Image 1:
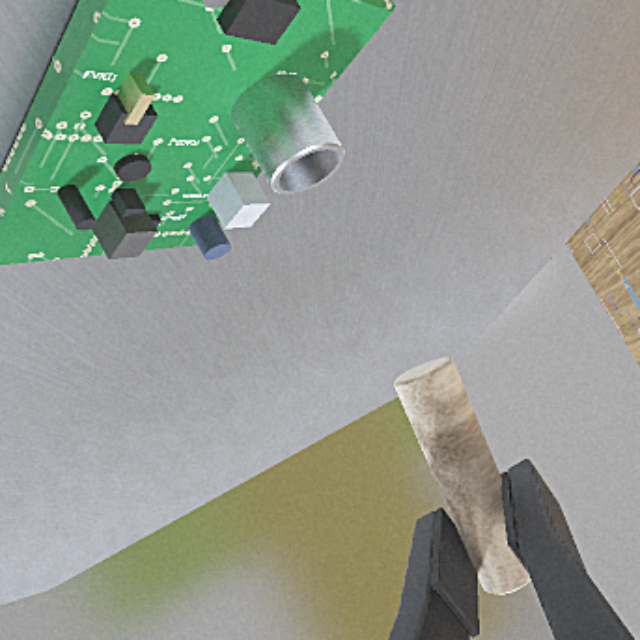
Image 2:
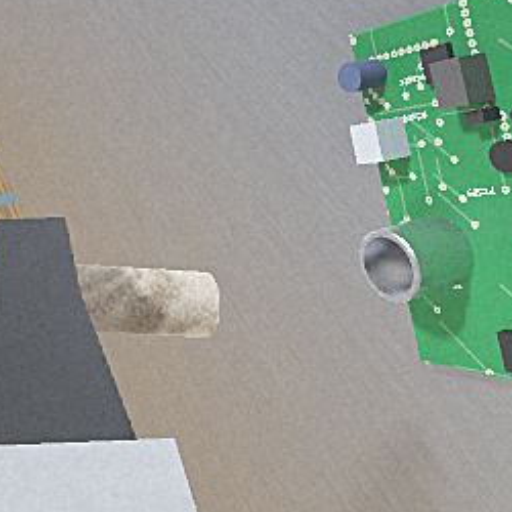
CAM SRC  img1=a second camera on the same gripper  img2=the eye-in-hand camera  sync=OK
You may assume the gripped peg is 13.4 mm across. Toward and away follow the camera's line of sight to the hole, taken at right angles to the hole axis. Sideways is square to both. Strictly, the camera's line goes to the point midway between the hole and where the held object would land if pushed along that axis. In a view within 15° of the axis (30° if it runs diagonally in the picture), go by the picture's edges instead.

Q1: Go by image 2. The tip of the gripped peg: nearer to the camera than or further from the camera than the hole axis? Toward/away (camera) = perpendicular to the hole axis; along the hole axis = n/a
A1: Further
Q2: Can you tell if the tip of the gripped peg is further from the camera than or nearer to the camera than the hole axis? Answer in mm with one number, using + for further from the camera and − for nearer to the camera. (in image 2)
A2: 1.5
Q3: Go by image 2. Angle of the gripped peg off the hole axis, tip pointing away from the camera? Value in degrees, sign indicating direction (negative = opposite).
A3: -4.1
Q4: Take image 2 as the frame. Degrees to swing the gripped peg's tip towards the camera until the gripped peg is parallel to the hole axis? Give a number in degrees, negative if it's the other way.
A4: -4.1
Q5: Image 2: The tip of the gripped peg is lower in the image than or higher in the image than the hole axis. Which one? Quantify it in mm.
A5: Higher, 2.7 mm
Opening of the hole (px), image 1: [309, 170]
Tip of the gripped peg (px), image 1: [422, 369]
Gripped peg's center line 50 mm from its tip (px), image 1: [507, 570]
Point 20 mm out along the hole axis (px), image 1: [357, 253]
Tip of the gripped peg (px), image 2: [207, 304]
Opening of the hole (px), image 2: [387, 266]
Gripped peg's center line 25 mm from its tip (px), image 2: [93, 298]
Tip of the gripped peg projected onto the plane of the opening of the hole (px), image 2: [377, 256]
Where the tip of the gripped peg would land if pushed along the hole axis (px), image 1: [310, 177]
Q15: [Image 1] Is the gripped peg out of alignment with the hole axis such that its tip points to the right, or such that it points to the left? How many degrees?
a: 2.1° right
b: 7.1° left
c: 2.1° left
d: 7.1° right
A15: d
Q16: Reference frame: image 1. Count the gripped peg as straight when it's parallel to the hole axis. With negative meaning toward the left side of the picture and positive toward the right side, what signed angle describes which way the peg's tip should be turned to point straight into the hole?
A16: -7.1°
